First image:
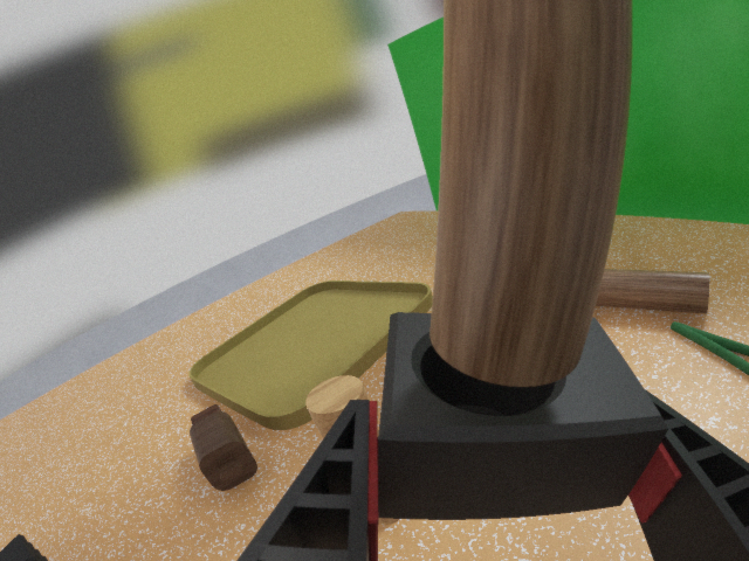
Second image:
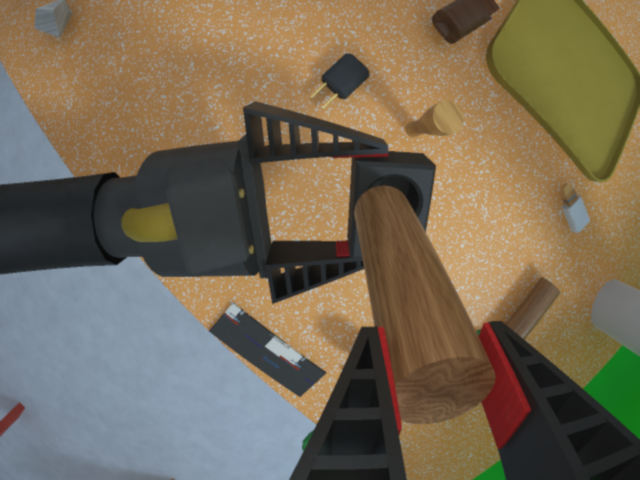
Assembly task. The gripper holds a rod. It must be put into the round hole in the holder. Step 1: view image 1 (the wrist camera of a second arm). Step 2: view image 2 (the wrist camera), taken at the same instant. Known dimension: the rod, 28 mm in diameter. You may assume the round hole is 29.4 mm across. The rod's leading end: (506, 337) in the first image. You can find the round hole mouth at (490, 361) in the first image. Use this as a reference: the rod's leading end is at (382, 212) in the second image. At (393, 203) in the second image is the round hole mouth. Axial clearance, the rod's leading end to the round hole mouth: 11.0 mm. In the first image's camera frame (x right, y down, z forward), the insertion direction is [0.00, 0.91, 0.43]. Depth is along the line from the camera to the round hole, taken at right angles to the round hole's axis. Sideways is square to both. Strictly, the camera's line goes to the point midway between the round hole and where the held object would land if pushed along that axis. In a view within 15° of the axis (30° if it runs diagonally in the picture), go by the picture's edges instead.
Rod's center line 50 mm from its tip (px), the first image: (538, 39)
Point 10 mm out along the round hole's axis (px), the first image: (497, 320)
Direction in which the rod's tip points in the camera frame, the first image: [0.00, 0.91, 0.43]
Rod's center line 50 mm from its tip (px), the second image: (401, 266)
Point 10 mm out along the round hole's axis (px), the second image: (396, 211)
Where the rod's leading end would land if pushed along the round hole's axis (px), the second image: (379, 203)
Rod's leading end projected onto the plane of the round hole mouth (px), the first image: (496, 384)

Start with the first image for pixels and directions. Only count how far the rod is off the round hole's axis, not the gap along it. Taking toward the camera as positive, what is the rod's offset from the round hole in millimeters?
7.2 mm

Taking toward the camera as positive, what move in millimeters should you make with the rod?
-7.2 mm

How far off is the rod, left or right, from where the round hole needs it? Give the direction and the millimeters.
2.3 mm right

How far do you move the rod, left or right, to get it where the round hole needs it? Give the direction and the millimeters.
2.3 mm left

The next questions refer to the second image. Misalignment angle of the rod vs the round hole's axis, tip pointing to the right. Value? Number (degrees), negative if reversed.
0.0
